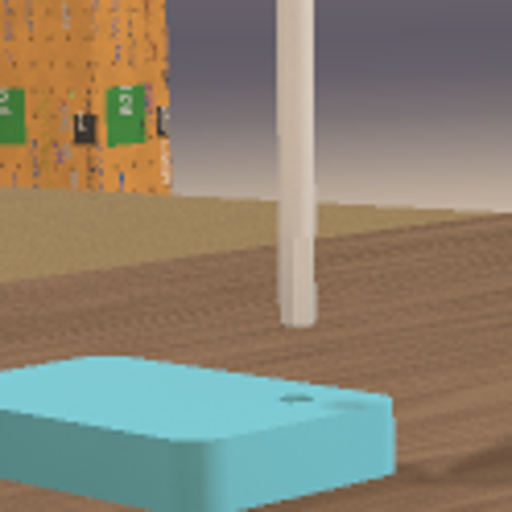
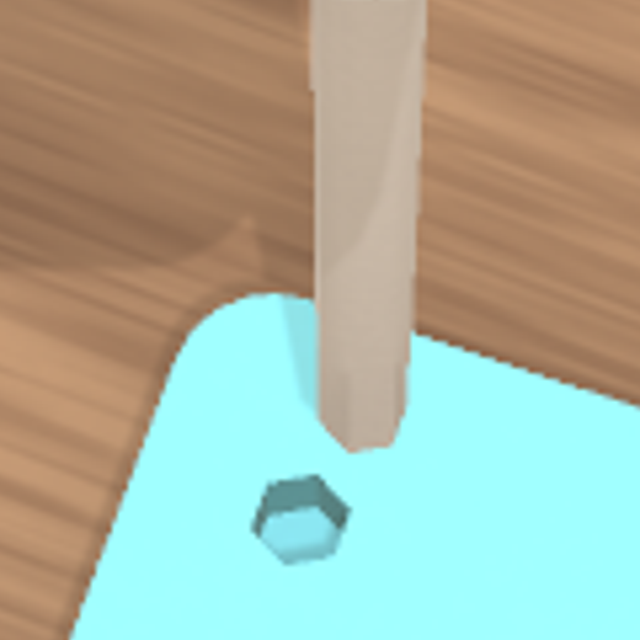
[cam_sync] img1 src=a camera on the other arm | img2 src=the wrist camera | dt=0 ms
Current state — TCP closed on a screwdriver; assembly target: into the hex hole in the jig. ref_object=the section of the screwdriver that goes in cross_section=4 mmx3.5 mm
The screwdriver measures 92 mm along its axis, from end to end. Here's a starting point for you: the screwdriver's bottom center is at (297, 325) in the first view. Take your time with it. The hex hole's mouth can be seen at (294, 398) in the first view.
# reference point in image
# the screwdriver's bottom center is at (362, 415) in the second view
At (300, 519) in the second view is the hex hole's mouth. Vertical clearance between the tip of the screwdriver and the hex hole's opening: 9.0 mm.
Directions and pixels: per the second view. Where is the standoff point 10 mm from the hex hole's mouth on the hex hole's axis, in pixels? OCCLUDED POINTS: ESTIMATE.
(300, 448)
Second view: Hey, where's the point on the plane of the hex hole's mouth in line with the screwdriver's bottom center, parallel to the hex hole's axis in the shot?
(360, 480)
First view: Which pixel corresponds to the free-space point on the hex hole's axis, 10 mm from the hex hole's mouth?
(292, 311)
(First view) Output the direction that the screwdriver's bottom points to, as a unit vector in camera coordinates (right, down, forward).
[0.03, 0.98, 0.19]
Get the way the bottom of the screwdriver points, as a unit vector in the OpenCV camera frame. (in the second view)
[-0.01, 0.25, 0.97]
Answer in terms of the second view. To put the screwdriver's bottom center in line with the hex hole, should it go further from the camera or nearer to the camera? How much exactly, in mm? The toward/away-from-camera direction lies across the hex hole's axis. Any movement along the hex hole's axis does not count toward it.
2.0 mm nearer
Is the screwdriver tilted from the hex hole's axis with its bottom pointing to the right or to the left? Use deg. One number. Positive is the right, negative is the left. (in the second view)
0
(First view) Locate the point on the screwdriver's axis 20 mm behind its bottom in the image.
(296, 145)
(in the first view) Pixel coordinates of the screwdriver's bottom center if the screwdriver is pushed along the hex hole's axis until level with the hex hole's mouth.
(299, 404)
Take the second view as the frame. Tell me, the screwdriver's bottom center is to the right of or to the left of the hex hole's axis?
Right
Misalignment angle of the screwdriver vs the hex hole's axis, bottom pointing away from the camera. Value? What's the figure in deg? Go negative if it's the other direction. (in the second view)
-1
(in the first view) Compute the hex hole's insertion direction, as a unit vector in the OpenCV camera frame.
[0.04, 0.98, 0.19]
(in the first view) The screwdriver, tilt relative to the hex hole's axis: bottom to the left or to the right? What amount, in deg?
1° left
